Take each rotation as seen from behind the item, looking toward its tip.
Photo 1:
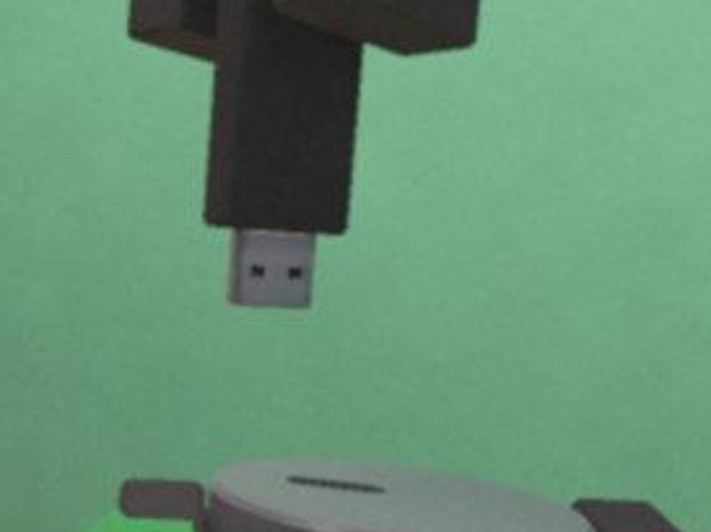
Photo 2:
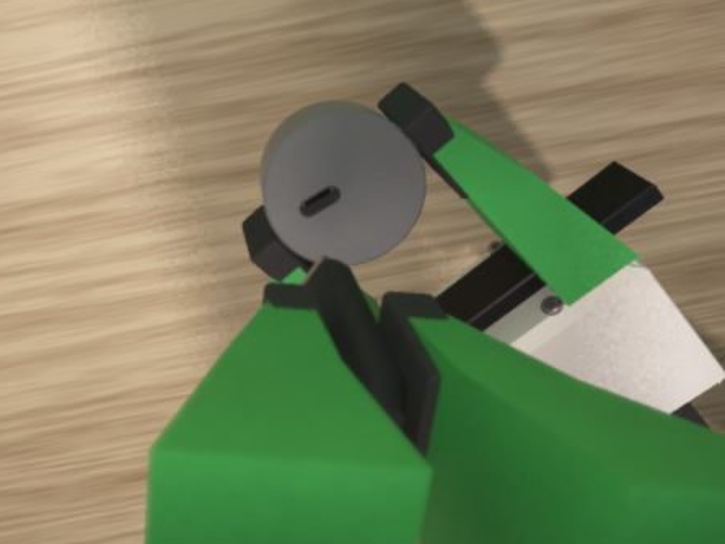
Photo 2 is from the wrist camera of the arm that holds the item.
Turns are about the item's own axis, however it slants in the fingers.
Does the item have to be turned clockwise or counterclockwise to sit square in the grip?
Counterclockwise

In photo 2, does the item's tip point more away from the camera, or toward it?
Away
